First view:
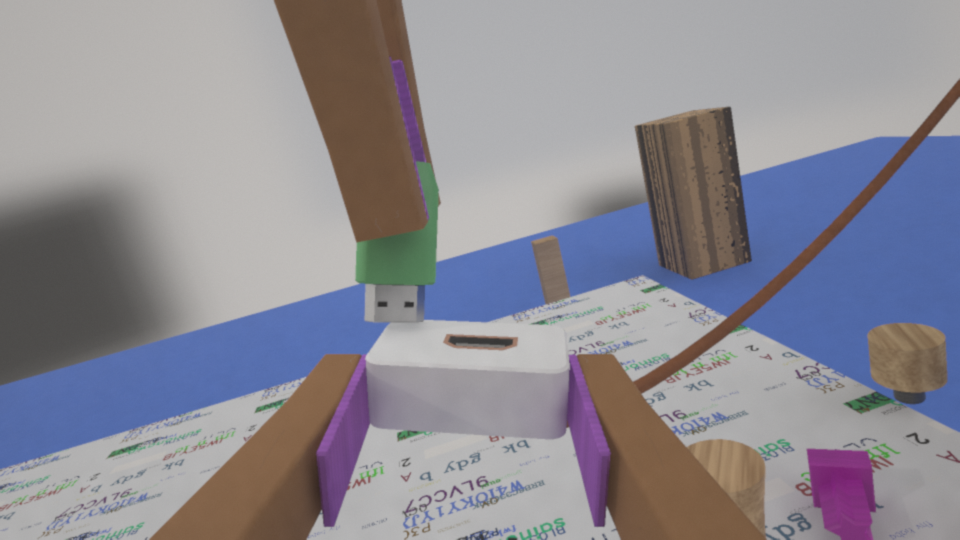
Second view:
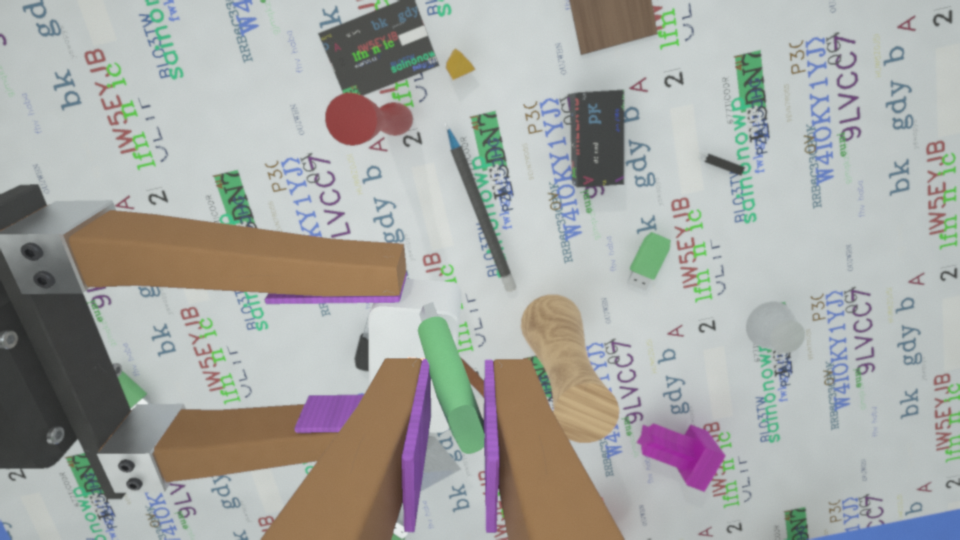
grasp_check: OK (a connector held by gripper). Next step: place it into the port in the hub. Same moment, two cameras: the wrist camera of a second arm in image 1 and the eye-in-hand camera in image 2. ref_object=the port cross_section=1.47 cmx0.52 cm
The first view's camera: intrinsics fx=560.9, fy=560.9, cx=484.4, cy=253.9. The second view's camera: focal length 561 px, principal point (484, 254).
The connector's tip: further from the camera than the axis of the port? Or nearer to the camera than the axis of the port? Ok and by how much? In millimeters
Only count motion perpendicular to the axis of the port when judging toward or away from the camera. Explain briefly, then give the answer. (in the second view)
The second view: tip at (432, 324), port at (411, 381)
The first view: tip at (394, 321), port at (480, 342)
Let g be the gap along the axis, d the offset away from the second view's camera, and s the offset to the right in the second view
s ≈ 3.1 mm
In the second view it looks -15.1 mm out along the axis: 0.65 g + 0.76 d - 0.01 s = -15.1
In the first view it looks 5.0 mm out along the axis: 0.91 g - 0.09 d + 0.41 s = 5.0
Solving: g = 2.0 mm, d = -21.5 mm
Answer: 21.5 mm nearer

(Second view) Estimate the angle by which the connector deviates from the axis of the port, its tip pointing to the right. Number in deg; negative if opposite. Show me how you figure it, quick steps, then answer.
Tip at (432, 324)
30 mm back along its center line: (458, 403)
If it were straight, that would be at (420, 404)
The difference has a component of 38.1 px to the right
At about 4.6 px/mm, that's 38.1 / 4.6 = 8.3 mm
Its tail end leans asin(8.3 / 30) = 16° that way, so its tip points to the left
Answer: -16

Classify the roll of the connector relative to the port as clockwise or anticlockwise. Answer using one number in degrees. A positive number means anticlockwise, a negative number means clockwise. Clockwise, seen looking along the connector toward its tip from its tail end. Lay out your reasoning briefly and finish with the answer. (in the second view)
Across its tip, its midline runs from (424, 327) to (440, 321)
Matched to the port, that would run from (423, 325) to (440, 323)
So it's rolled about 19° anticlockwise
Answer: 19

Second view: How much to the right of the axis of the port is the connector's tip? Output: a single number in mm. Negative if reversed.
3.1
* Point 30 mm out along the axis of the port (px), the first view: (480, 212)
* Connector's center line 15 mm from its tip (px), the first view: (396, 258)
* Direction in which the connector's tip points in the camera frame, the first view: [-0.03, 1.00, 0.00]
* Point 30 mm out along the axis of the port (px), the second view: (395, 465)
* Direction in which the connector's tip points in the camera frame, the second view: [-0.27, -0.47, 0.84]
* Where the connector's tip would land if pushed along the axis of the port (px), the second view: (433, 320)
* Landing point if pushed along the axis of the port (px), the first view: (394, 329)

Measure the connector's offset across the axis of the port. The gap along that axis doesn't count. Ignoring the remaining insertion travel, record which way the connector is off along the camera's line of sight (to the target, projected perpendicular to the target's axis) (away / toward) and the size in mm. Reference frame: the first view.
Away, 9.4 mm

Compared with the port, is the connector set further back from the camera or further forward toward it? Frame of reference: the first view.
Further back
